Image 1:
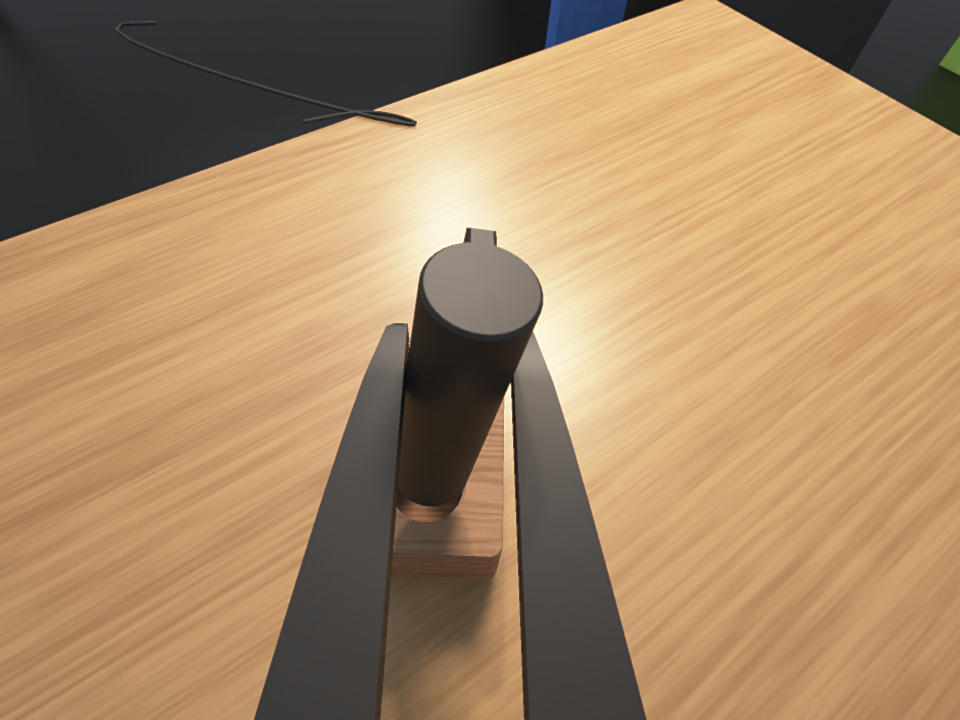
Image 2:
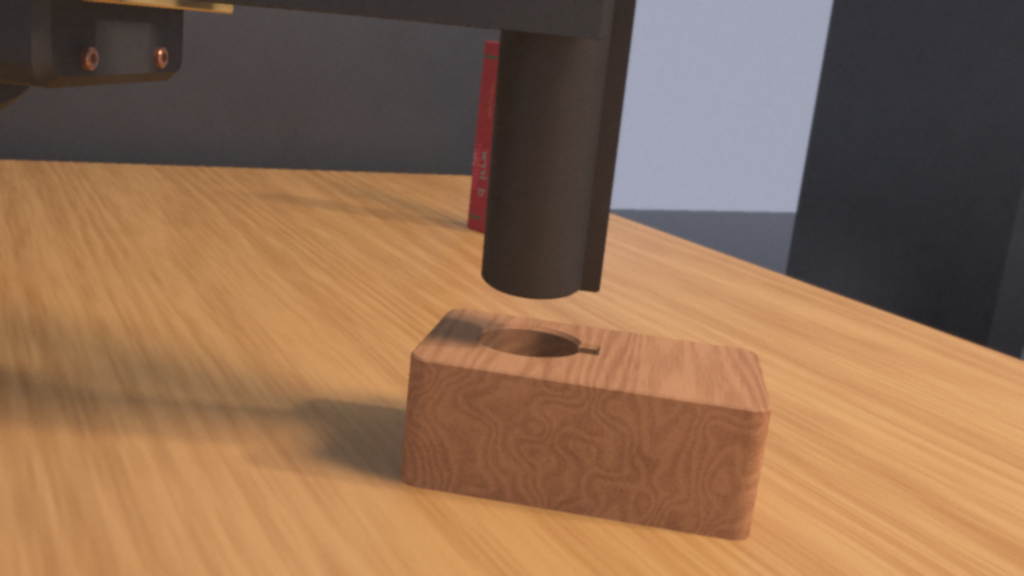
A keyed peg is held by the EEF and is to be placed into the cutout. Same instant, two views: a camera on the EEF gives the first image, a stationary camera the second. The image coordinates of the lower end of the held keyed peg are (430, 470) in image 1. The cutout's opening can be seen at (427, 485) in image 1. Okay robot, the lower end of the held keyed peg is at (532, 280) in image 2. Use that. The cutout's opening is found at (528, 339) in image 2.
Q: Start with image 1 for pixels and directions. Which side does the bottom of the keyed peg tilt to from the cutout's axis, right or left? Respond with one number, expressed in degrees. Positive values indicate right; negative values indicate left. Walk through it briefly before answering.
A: Bottom at (430, 470)
50 mm back along its center line: (452, 395)
If it were straight, that would be at (424, 393)
The difference has a component of 27.2 px right
At about 3.95 px/mm, that's 27.2 / 3.95 = 6.9 mm
Its upper end leans asin(6.9 / 50) = 8° that way, so its bottom points left
=> -8

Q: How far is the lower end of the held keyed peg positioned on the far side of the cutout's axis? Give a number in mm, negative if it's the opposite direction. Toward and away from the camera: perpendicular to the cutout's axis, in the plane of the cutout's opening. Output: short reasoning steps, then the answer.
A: Image 1: bottom at (430, 470), cutout at (427, 485)
Image 2: bottom at (532, 280), cutout at (528, 339)
Let g be the gap along the axis, d the offset away from image 1's camera, and s the offset to the right in image 1
s ≈ 1.5 mm
In image 1 it looks 4.7 mm out along the axis: 0.36 g + 0.93 d - 0.01 s = 4.7
In image 2 it looks 14.1 mm out along the axis: 0.96 g + 0.02 d - 0.28 s = 14.1
Solving: g = 15.1 mm, d = -0.8 mm
=> -0.8

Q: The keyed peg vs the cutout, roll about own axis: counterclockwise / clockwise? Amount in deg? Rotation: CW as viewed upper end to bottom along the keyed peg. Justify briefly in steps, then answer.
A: Across its bottom, its midline runs from (395, 468) to (465, 472)
Matched to the cutout, that would run from (395, 467) to (465, 474)
So it's rolled about 2° counterclockwise
=> 2° counterclockwise

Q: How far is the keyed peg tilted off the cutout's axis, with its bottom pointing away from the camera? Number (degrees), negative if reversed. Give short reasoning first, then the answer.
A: Bottom at (430, 470)
50 mm back along its center line: (452, 395)
If it were straight, that would be at (424, 393)
The difference has a component of 3.5 px toward the camera
At about 3.42 px/mm, that's 3.5 / 3.42 = 1.0 mm
Its upper end leans asin(1.0 / 50) = 1° that way, so its bottom points away from the camera
=> 1
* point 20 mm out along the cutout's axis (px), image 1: (425, 462)
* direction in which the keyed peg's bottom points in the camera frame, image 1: [-0.18, 0.54, 0.82]
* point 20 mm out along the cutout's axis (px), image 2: (537, 260)
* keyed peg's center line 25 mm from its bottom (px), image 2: (542, 180)
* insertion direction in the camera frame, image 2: [-0.11, 0.97, 0.24]
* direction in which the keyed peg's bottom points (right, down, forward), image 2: [-0.09, 0.93, 0.37]
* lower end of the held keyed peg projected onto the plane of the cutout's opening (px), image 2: (525, 341)
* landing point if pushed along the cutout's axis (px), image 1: (432, 487)
